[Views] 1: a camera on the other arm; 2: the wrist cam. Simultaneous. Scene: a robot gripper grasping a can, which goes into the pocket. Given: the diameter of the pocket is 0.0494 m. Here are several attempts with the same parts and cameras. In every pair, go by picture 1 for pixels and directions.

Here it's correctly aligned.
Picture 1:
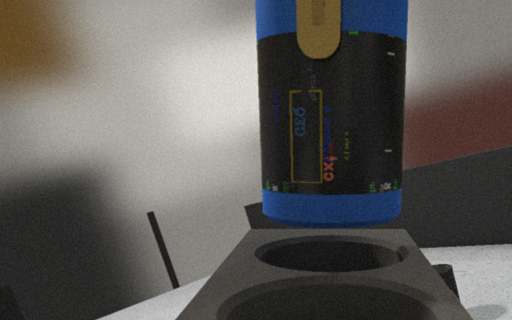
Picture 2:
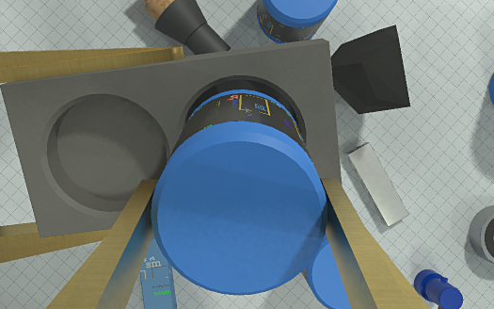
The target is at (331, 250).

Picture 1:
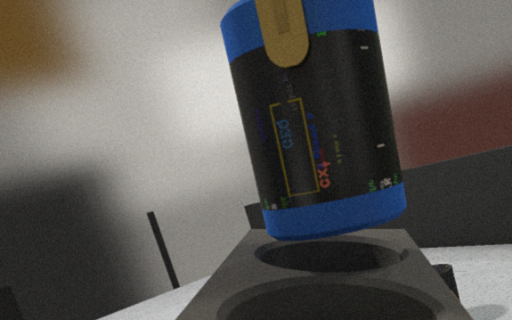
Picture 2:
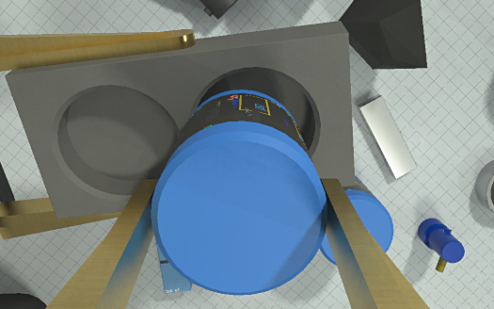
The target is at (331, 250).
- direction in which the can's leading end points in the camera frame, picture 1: [0.19, 0.96, 0.22]
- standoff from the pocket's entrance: 10 mm

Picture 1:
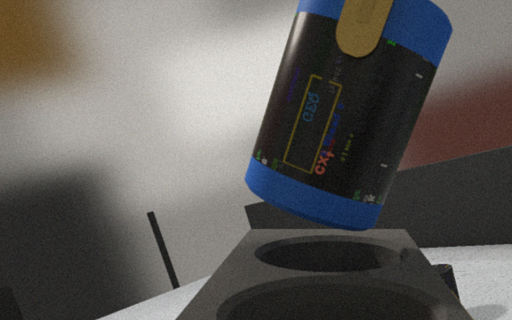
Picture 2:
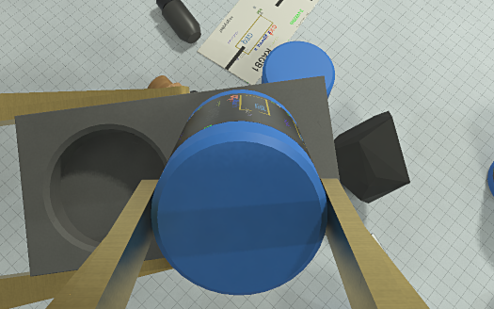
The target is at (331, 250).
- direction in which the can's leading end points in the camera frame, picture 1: [-0.34, 0.90, 0.28]
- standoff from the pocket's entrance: 16 mm

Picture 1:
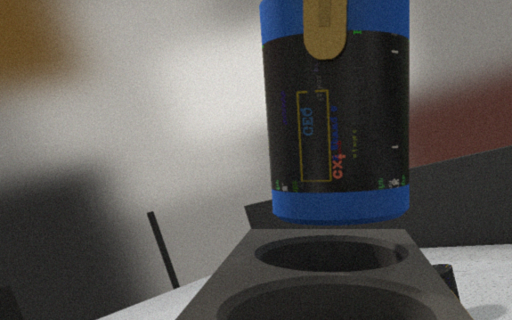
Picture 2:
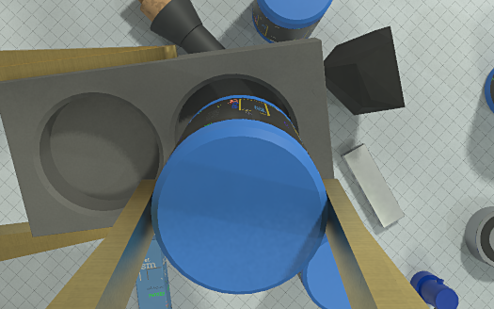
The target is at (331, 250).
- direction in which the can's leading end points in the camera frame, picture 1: [0.04, 0.97, 0.25]
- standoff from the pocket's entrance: 12 mm

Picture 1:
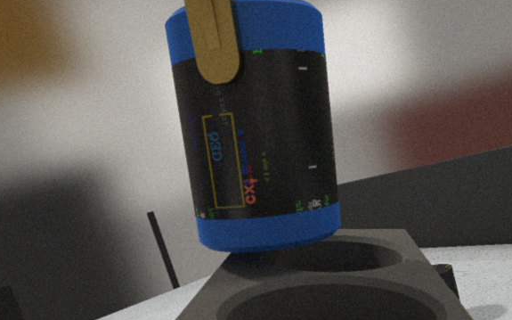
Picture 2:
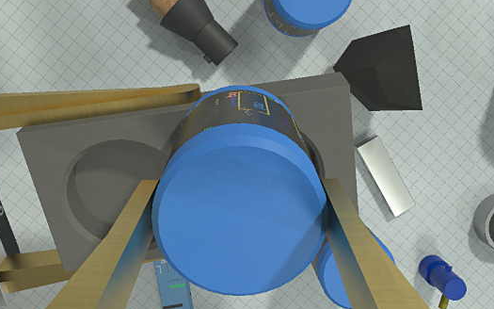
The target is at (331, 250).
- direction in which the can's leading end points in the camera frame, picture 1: [0.09, 0.97, 0.24]
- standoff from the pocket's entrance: 6 mm

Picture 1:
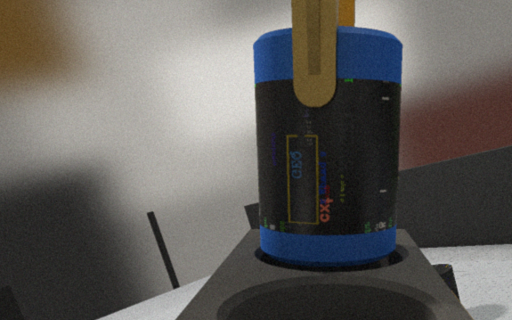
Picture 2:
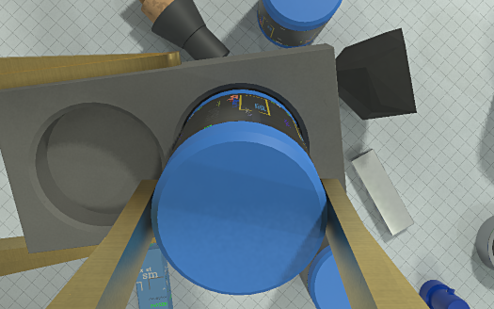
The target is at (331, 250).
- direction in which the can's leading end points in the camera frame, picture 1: [0.00, 0.97, 0.26]
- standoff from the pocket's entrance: 0 mm
